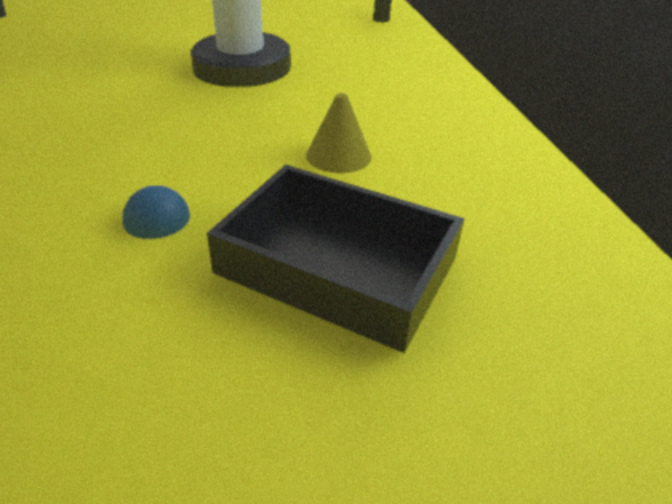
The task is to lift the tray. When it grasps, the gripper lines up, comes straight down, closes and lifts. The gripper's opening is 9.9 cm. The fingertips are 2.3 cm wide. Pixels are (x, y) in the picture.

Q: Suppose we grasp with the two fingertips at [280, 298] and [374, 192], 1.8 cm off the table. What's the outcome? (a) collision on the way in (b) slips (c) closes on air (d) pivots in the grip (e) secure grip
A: e
